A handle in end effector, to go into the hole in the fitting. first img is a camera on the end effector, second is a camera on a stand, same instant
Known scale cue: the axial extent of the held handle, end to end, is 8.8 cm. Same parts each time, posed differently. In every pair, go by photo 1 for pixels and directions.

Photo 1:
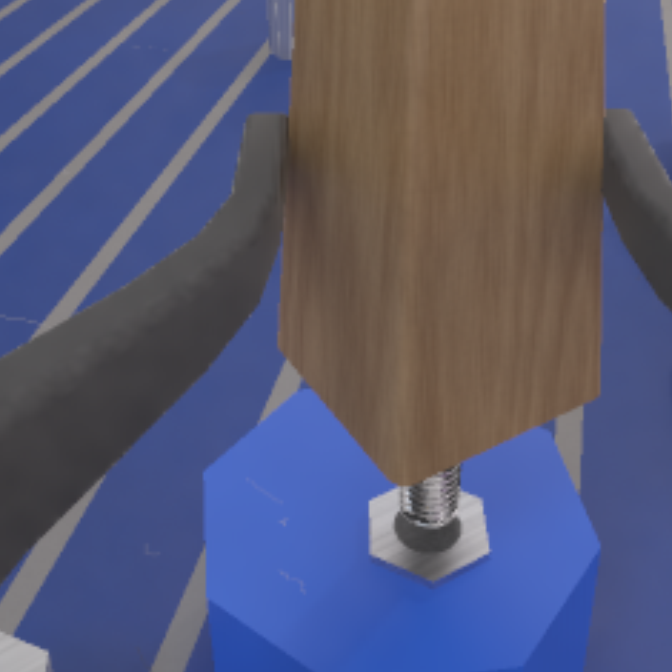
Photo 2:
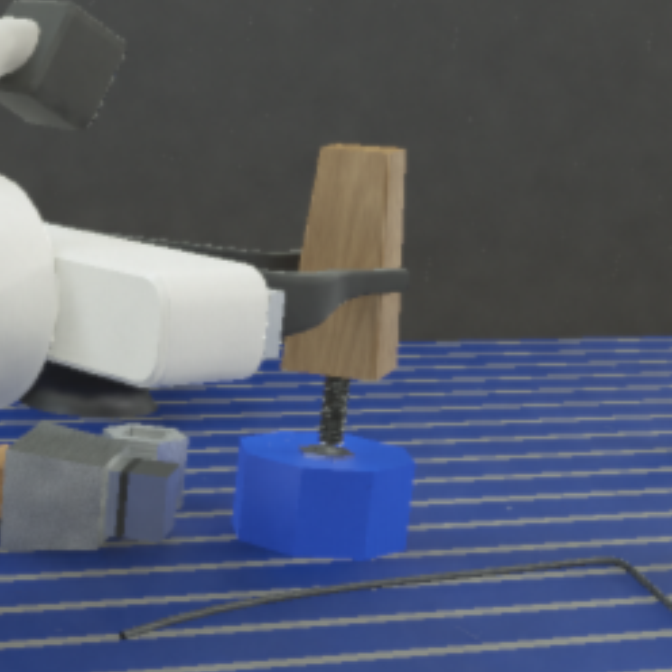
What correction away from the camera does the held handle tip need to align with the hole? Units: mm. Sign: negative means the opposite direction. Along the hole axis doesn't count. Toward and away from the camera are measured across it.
-1
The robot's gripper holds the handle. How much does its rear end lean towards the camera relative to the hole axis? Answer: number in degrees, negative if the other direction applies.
0
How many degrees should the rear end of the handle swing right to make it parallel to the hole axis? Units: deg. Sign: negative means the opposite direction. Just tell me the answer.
0

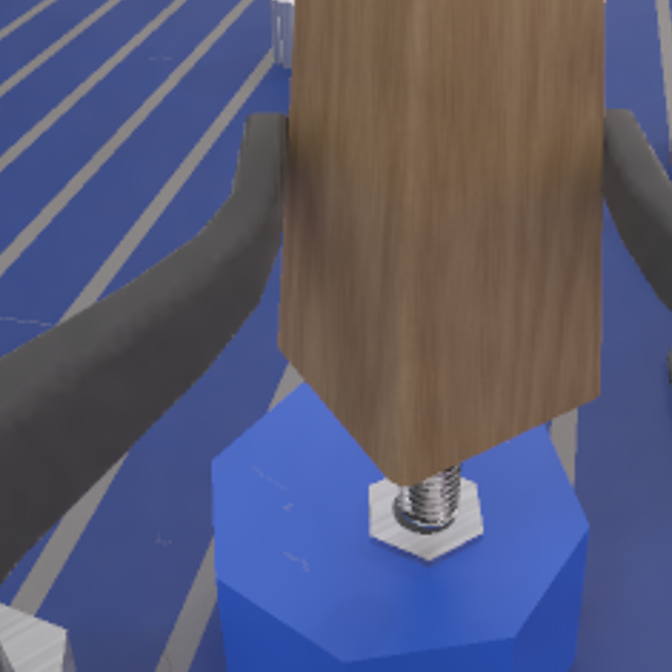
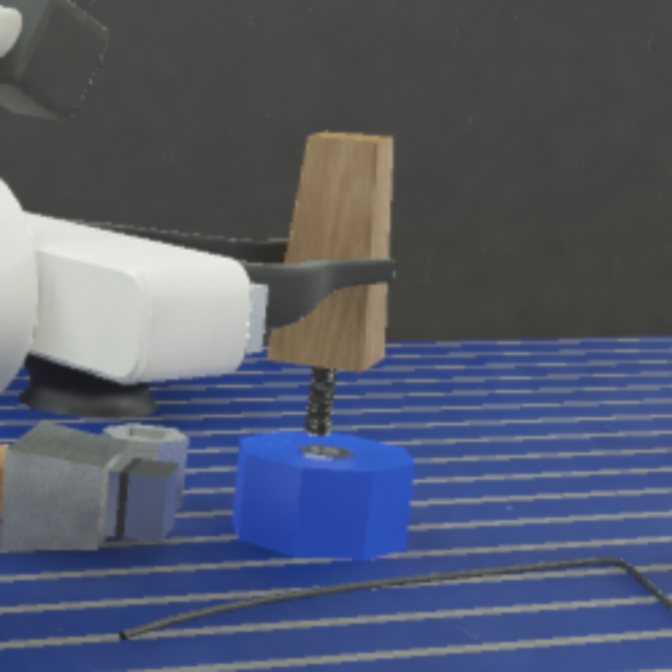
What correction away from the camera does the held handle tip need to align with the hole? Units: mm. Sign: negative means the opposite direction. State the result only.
5
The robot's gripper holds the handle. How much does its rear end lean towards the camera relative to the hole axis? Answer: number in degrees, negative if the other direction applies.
0
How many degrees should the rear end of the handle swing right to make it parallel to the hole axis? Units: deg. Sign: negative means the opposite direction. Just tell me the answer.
-1

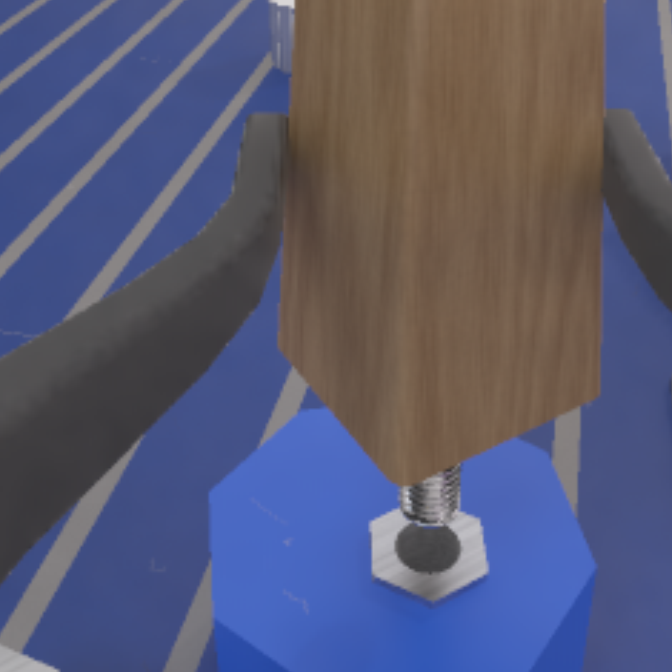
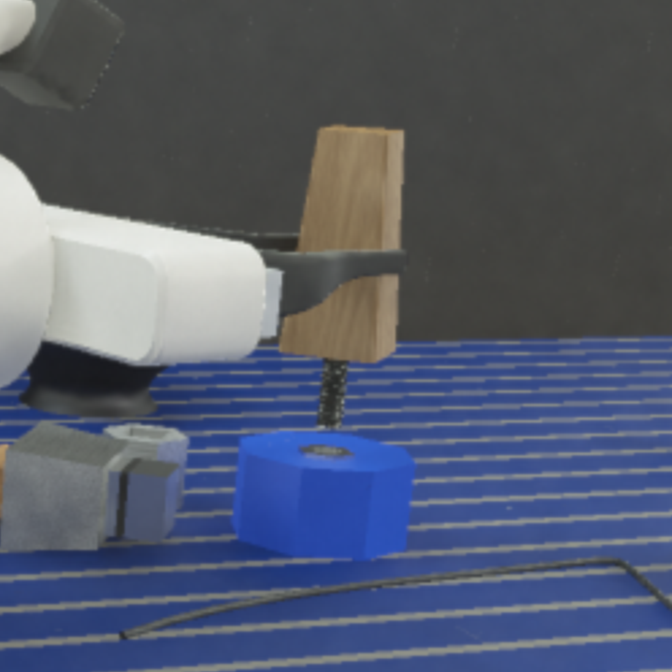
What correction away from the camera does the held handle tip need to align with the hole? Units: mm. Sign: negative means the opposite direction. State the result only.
0
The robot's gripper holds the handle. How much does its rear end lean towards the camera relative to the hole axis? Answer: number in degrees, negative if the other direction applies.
0
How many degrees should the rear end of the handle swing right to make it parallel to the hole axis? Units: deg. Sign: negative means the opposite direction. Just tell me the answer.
0

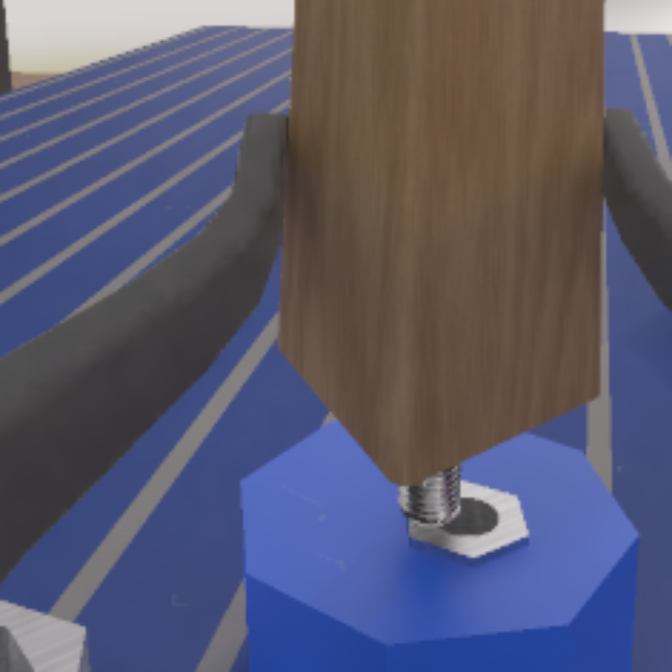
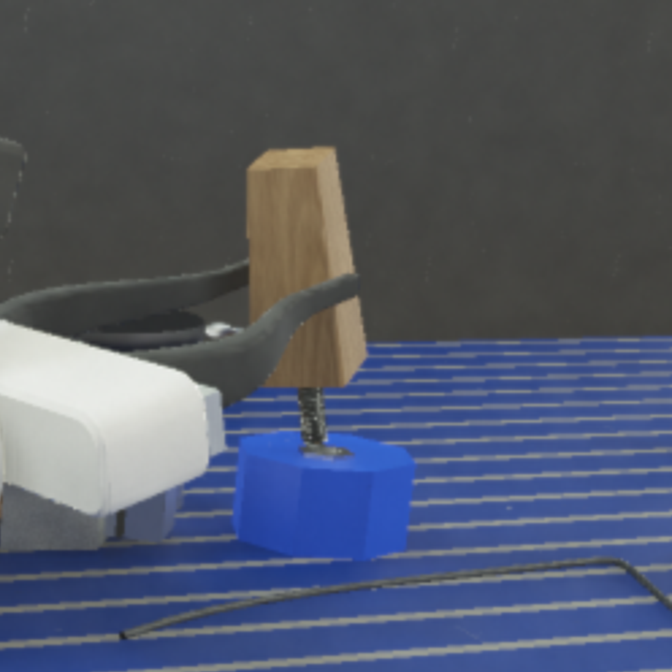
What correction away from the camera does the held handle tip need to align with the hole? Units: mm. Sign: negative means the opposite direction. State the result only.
1
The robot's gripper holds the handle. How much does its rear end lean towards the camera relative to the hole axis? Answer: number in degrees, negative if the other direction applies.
14
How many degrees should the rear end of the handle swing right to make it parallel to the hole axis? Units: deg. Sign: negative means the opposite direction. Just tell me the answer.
-1

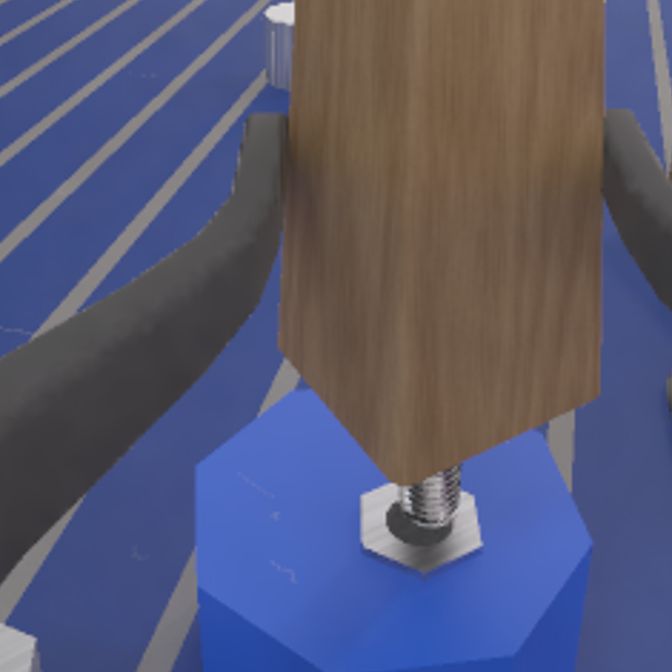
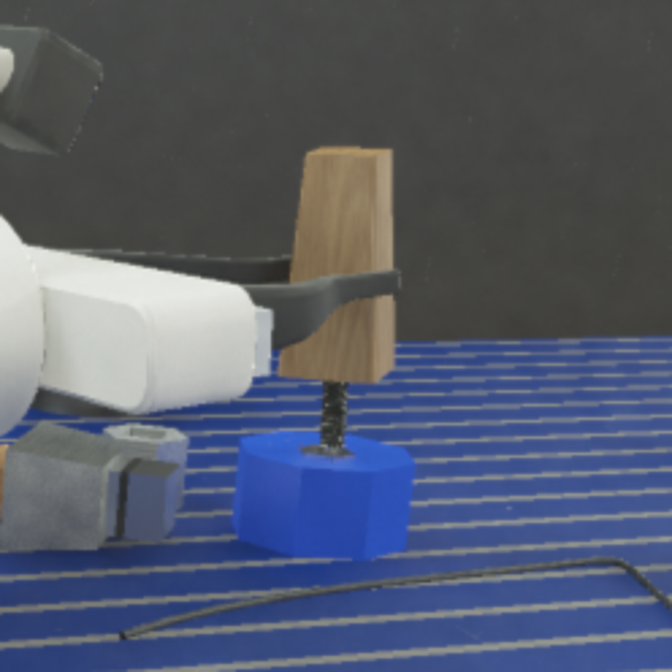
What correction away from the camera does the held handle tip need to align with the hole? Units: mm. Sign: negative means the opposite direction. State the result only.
-1
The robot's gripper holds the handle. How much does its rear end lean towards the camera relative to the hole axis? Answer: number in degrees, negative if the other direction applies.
3
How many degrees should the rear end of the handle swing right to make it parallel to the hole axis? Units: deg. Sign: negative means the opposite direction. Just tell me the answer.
1
